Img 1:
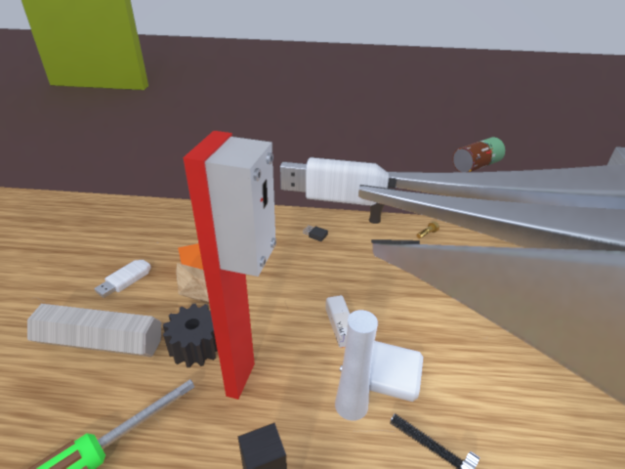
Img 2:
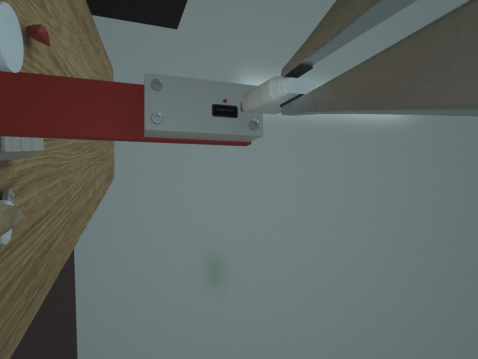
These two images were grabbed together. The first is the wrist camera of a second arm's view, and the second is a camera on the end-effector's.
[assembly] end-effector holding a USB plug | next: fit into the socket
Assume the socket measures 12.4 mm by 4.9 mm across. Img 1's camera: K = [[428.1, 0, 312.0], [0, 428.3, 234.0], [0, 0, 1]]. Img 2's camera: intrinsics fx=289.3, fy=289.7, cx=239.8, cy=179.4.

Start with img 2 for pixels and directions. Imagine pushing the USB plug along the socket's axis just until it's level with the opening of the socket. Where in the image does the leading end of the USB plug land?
[245, 112]
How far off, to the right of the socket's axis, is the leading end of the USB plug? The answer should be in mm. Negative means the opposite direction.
+11.3
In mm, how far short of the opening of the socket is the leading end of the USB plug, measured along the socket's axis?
8.6 mm
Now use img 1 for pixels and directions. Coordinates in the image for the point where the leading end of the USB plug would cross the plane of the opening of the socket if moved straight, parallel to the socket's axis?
[263, 173]
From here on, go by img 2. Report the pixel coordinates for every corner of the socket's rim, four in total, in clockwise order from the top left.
[213, 105], [236, 107], [236, 116], [213, 114]
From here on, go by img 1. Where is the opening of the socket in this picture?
[265, 194]
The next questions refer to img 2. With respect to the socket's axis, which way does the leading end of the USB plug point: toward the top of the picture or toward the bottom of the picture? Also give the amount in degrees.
up, 6°
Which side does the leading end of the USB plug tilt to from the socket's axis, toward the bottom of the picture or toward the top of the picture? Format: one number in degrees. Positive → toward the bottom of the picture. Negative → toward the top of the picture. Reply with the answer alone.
-6
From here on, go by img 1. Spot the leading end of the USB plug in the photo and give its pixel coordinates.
[281, 175]
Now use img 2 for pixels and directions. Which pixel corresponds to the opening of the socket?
[225, 111]
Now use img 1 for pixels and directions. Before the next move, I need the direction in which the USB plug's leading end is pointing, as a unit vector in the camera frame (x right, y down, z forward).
[-0.99, -0.11, 0.11]
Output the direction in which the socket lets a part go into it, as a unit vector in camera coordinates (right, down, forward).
[-0.96, -0.17, 0.20]
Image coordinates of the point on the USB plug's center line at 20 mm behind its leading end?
[325, 180]
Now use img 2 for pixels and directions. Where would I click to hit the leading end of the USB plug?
[251, 108]
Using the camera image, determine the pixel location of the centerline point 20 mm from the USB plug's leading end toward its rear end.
[268, 100]
